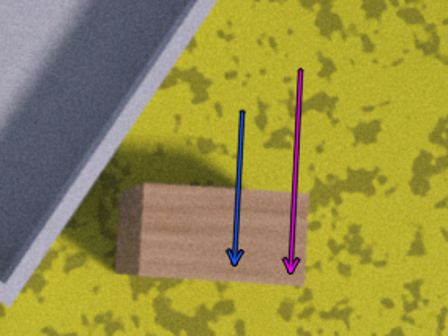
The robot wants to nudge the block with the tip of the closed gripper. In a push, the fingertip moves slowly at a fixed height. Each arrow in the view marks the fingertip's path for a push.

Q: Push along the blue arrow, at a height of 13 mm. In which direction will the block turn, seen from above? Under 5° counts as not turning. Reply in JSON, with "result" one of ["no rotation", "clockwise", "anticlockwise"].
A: {"result": "clockwise"}
